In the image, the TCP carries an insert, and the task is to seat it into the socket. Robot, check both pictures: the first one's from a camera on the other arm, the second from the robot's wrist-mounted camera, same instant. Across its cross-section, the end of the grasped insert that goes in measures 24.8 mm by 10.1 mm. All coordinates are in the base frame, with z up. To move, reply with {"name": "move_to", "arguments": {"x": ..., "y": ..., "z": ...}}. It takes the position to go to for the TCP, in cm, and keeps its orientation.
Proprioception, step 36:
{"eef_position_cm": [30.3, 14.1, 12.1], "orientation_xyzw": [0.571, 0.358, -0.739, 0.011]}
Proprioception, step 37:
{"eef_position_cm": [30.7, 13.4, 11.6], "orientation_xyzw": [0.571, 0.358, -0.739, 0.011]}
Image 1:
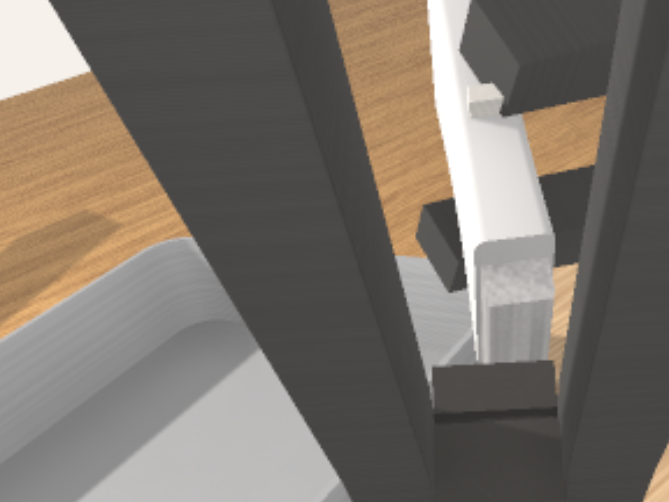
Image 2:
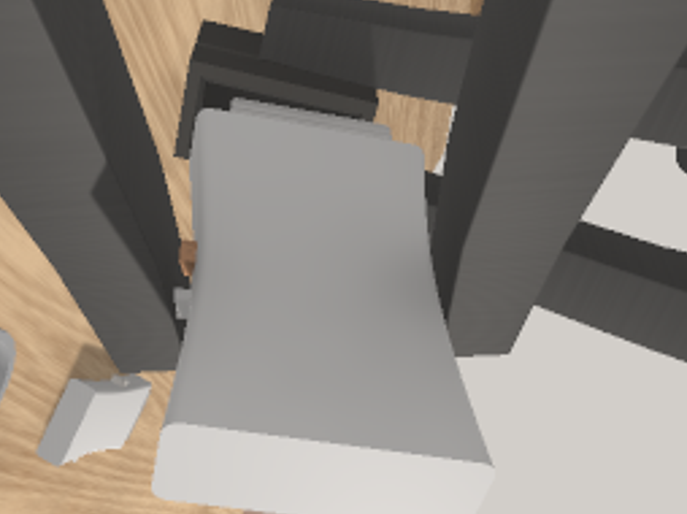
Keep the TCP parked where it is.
{"name": "move_to", "arguments": {"x": 30.7, "y": 13.4, "z": 11.6}}
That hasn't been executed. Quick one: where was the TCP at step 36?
[30.3, 14.1, 12.1]
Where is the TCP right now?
[30.7, 13.4, 11.6]
